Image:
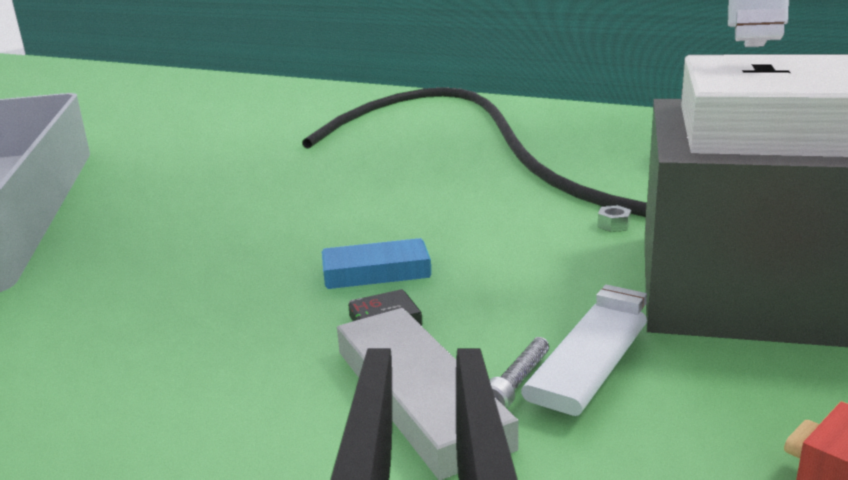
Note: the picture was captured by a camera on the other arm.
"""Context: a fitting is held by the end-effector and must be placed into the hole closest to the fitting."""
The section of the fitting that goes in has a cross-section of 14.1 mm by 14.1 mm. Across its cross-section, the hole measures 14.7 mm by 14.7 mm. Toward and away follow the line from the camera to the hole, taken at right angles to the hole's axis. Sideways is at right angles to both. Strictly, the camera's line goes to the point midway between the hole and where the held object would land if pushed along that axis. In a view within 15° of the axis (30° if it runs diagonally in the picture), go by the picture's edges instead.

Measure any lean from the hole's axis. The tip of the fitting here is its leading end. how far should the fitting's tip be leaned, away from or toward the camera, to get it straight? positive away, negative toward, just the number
+22°

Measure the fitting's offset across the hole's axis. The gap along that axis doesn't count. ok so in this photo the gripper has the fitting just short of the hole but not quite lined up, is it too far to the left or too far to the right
too far to the left

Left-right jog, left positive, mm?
-3.2 mm

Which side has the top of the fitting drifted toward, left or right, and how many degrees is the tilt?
Left, 4°

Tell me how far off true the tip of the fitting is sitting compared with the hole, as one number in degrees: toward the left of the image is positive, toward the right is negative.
-4°
